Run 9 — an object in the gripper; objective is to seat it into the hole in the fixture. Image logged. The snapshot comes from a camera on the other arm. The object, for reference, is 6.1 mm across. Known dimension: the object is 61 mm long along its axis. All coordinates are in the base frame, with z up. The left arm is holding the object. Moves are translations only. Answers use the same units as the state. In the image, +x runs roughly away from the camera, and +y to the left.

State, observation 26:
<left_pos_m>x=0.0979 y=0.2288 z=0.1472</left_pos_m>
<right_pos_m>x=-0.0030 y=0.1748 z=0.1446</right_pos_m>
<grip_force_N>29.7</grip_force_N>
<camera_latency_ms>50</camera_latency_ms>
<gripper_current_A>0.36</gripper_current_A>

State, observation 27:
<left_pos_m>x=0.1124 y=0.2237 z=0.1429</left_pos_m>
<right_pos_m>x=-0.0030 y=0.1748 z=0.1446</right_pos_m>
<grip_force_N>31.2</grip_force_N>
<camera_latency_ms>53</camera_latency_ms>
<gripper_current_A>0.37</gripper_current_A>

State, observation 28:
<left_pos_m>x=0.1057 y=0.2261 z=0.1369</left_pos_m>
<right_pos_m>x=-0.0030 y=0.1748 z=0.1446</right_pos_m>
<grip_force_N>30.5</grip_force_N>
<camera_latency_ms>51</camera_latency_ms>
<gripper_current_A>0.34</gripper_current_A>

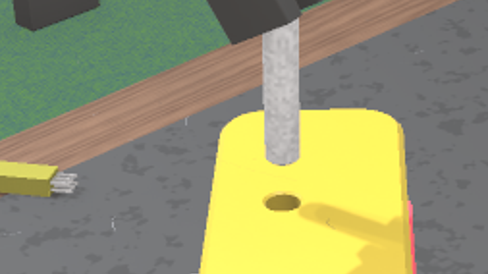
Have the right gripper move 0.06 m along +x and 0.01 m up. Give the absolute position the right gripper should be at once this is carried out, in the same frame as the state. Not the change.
x=0.0570 y=0.1748 z=0.1546
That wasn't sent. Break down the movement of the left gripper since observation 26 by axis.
x=0.0078 y=-0.0027 z=-0.0103
